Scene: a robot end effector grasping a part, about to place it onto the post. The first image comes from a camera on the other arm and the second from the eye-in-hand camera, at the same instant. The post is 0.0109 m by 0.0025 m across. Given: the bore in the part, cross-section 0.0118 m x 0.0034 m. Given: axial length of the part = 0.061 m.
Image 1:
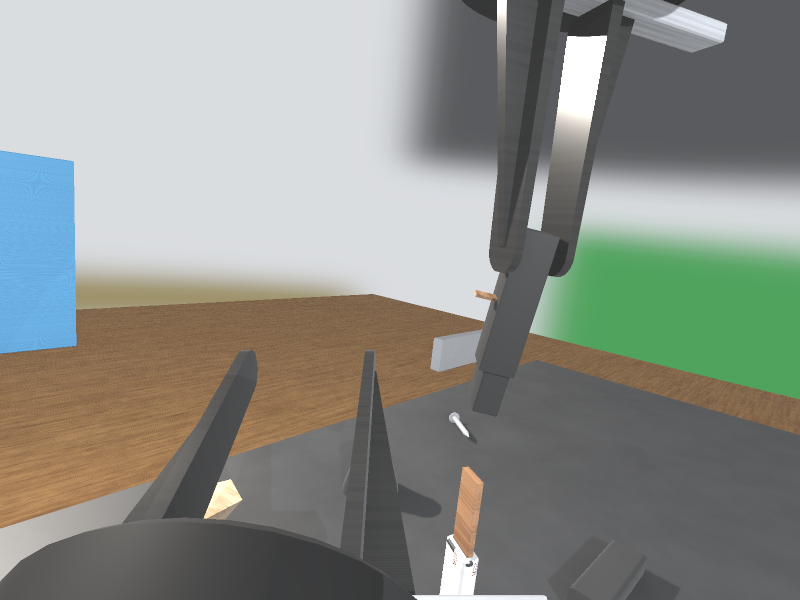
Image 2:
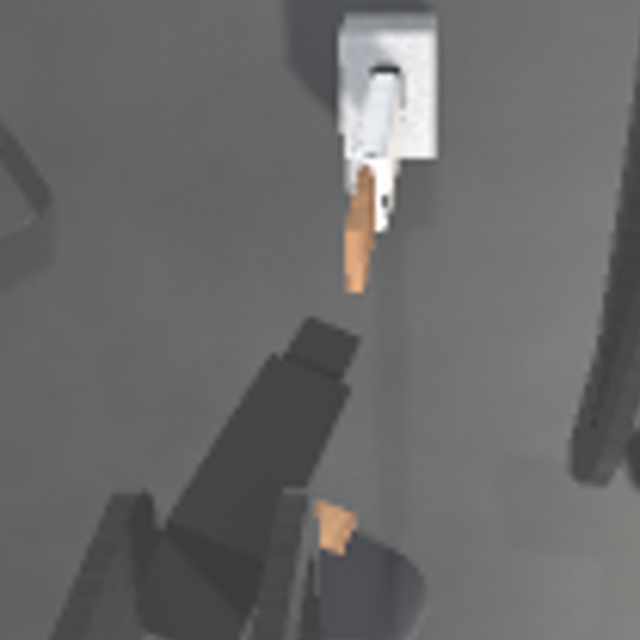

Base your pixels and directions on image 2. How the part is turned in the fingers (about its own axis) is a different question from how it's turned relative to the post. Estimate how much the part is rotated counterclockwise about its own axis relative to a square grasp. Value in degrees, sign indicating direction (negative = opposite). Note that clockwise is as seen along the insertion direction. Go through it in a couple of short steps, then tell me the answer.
Across its leading end, its midline runs from [287, 363] to [342, 387]
Square in the fingers, that would run from [285, 374] to [344, 376]
So it's rolled about 23° clockwise
=> -23
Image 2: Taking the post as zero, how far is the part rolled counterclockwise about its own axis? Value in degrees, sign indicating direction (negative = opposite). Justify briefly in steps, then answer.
Across its leading end, its midline runs from [287, 363] to [342, 387]
Matched to the post, that would run from [285, 374] to [344, 376]
So it's rolled about 22° clockwise
=> -22
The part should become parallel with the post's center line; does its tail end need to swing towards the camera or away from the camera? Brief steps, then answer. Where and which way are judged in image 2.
Leading end at [314, 375]
50 mm back along its center line: [224, 544]
If it were straight, that would be at [269, 595]
The difference has a component of 36.9 px towards the camera
At about 6.72 px/mm, that's 36.9 / 6.72 = 5.5 mm
Its tail end leans asin(5.5 / 50) = 6° that way, so its leading end points away from the camera
=> away
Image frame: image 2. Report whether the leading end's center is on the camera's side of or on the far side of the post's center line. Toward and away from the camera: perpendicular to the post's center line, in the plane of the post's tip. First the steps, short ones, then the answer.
Image 2: leading end at [314, 375], post at [353, 262]
Image 1: leading end at [481, 402], post at [472, 475]
Let g be the gap along the axis, d the offset away from image 2's camera, and s the offset to the right in image 2
s ≈ -2.2 mm
In image 2 it looks 17.1 mm out along the axis: 0.44 g + 0.9 d + 0.01 s = 17.1
In image 1 it looks 24.0 mm out along the axis: 0.88 g + 0.44 d - 0.15 s = 24.0
Solving: g = 23.0 mm, d = 7.8 mm
=> far side
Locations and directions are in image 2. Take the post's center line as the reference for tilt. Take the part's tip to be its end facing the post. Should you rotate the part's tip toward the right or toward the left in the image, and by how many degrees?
Toward the left, 7°
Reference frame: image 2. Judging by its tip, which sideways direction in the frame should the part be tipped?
Left
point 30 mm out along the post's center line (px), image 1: [484, 391]
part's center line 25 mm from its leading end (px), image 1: [502, 336]
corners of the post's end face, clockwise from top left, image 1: [462, 467], [468, 466], [484, 483], [477, 484]
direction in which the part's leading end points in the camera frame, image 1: [-0.23, 0.94, 0.26]
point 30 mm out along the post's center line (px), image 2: [334, 357]
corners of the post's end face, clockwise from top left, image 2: [343, 231], [360, 231], [363, 293], [347, 293]
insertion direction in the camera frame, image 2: [0.00, -0.50, 0.87]
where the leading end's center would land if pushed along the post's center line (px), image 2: [330, 302]
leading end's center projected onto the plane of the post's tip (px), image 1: [473, 463]
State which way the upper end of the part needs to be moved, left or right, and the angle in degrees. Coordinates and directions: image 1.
Left, 9 degrees
